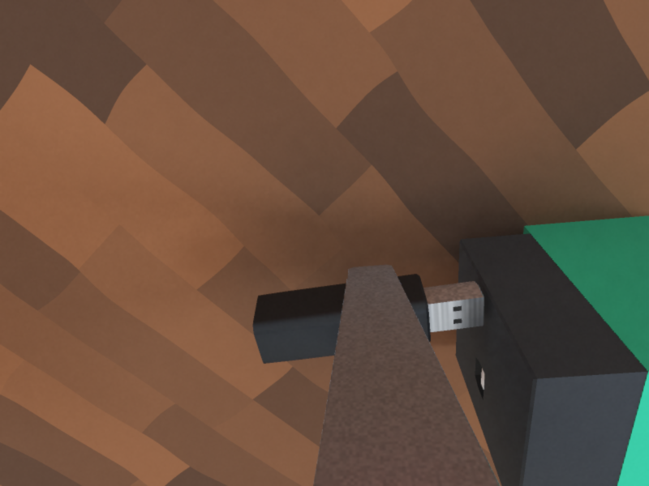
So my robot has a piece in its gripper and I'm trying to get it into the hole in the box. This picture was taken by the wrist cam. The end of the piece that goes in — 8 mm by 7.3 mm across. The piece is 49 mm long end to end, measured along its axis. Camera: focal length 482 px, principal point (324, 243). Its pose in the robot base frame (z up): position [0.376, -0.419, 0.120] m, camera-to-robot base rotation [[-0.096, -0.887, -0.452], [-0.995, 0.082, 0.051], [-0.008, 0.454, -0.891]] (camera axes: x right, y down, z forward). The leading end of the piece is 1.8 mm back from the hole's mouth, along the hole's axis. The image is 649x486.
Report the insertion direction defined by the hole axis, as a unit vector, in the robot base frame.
[0.00, -1.00, 0.00]

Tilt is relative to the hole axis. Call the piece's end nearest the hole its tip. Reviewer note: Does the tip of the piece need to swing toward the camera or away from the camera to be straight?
The tip needs to swing 3° away from the camera.

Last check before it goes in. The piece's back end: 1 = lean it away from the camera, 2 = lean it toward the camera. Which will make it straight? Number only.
2

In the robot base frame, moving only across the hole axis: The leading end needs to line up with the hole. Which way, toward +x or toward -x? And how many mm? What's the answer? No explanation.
-x, 24.2 mm

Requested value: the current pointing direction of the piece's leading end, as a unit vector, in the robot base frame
[0.07, -1.00, 0.00]

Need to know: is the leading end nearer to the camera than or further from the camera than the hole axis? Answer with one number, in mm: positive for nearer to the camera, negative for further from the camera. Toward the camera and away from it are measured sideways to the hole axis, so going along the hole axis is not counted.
17.2

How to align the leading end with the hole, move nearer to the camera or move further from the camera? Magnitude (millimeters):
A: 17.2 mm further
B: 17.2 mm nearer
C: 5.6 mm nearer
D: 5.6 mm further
A

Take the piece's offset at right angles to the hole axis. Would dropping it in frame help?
Yes

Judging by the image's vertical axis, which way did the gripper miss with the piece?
Up

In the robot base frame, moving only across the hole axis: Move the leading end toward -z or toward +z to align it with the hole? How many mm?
-z, 2.3 mm
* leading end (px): (479, 300)
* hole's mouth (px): (479, 376)
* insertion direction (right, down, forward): [1.00, -0.08, -0.05]
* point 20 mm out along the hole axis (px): (398, 382)
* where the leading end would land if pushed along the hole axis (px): (487, 300)
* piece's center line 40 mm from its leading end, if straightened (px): (299, 314)
